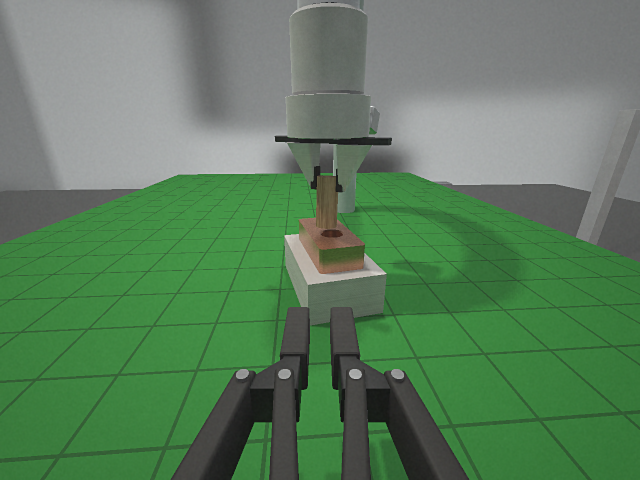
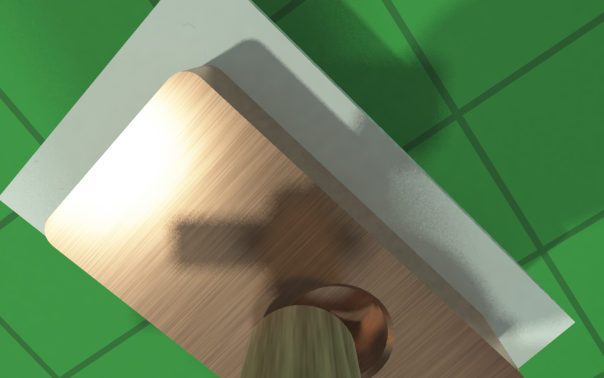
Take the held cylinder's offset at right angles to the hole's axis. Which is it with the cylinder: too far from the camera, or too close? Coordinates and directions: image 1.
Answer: Too far from the camera, 4 mm.

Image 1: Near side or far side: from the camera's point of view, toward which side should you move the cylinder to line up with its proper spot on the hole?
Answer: Near side

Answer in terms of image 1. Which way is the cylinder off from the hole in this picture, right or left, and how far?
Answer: Left, 6 mm

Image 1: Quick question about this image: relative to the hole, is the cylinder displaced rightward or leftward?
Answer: It's displaced leftward.

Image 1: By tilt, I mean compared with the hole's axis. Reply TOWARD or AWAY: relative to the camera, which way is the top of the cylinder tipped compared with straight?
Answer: AWAY

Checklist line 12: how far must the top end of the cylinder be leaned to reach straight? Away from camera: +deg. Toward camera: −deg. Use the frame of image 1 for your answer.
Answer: -3°

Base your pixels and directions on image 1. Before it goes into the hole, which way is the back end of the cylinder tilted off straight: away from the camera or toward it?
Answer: The back end is tilted 3° away from the camera.
